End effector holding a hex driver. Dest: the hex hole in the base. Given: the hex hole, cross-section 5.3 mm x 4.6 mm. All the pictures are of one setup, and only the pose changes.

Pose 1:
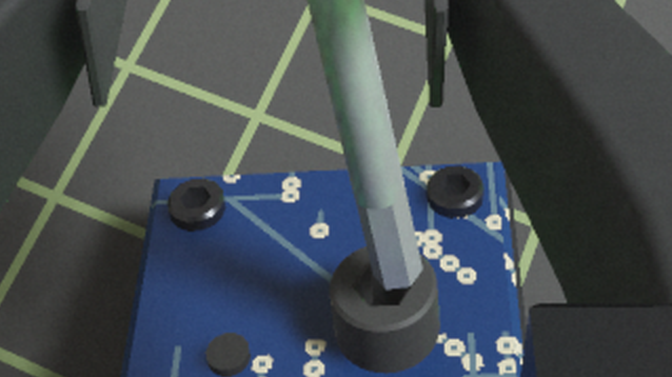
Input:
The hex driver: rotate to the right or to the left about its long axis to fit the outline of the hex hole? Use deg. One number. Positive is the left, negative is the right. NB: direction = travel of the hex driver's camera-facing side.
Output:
0
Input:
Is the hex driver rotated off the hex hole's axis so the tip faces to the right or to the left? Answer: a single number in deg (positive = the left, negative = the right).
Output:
-6
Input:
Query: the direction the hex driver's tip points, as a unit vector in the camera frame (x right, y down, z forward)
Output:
[0.18, 0.88, 0.44]

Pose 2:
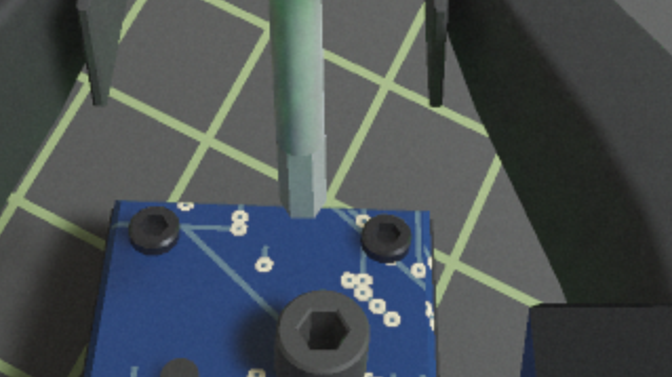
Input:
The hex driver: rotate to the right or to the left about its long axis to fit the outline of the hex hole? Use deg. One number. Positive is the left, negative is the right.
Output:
0
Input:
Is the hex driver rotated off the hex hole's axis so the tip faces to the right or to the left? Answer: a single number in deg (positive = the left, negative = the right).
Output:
-3
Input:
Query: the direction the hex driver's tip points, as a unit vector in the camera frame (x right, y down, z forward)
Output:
[-0.01, 0.78, 0.62]

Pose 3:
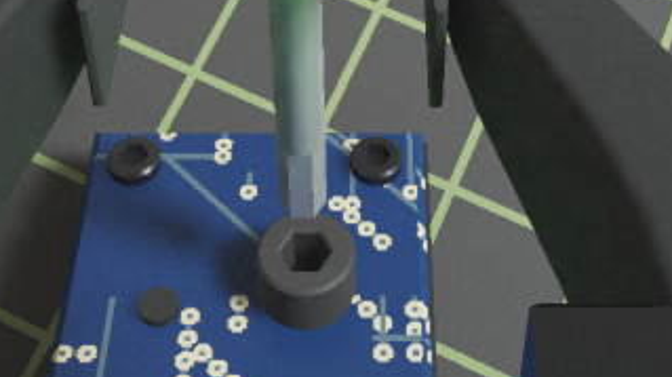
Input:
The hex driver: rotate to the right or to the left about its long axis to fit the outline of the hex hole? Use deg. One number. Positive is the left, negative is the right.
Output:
0
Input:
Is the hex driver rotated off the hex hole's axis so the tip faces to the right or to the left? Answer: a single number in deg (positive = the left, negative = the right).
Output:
0
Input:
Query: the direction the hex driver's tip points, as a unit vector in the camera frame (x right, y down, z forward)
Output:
[-0.01, 0.78, 0.62]

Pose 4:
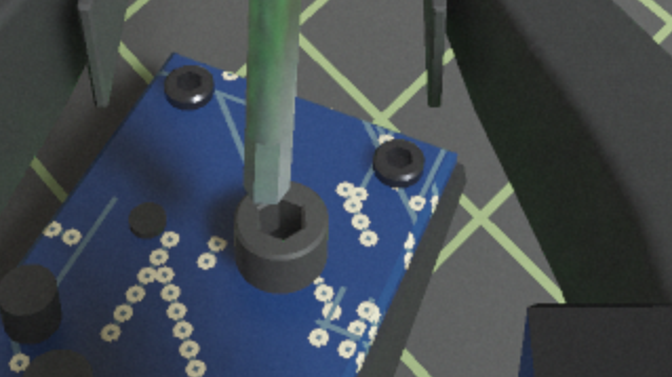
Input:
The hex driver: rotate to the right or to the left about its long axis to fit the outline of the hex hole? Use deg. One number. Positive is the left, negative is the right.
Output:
23
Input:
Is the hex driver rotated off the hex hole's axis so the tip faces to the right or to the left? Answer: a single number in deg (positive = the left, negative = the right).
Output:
2
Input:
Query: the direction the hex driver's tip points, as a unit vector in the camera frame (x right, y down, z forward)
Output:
[-0.08, 0.76, 0.65]

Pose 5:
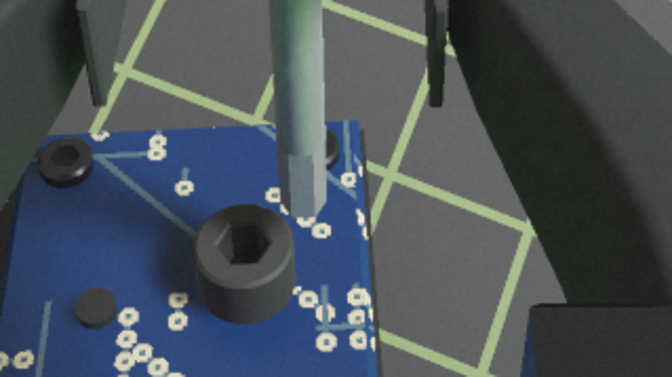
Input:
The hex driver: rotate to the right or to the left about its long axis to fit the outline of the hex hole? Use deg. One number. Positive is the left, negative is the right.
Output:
-2
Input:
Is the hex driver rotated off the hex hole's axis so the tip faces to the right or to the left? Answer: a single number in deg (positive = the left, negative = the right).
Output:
0
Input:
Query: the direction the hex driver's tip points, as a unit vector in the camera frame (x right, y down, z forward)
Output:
[-0.01, 0.78, 0.62]

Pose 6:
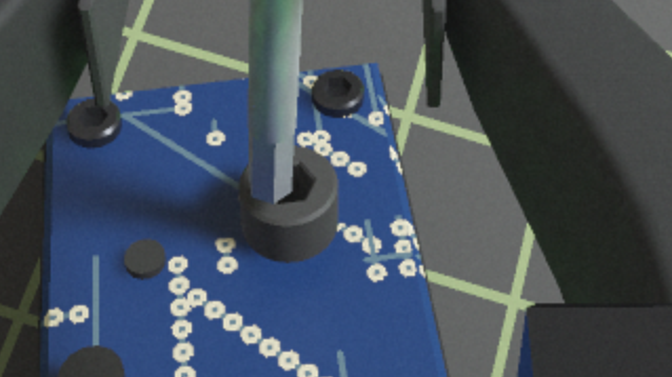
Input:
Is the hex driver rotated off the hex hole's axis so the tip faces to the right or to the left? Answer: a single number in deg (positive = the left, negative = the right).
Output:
3
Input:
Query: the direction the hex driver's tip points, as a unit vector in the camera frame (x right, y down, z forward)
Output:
[-0.07, 0.75, 0.65]
